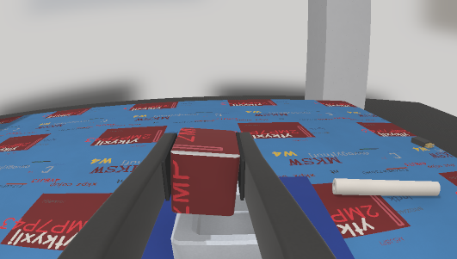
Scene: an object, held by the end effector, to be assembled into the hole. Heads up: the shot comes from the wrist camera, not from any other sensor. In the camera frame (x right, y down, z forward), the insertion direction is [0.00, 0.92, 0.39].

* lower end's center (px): (204, 194)
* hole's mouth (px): (226, 209)
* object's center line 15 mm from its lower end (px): (205, 164)
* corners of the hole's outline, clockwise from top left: (200, 192), (251, 191), (259, 230), (195, 232)
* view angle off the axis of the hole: 57°
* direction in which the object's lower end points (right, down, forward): [-0.09, 0.92, 0.38]
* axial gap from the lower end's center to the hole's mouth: 9.1 mm
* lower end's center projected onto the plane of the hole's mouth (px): (205, 211)
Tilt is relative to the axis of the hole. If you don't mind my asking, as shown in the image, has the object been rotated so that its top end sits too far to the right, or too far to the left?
Its top end sits 5° too far to the right.
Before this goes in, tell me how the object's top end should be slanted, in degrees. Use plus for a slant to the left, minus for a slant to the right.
+5°
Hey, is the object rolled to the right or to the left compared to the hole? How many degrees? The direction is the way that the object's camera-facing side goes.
1° right
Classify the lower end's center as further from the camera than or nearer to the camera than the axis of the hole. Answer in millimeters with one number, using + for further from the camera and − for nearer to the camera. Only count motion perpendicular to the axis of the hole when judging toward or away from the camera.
-0.9
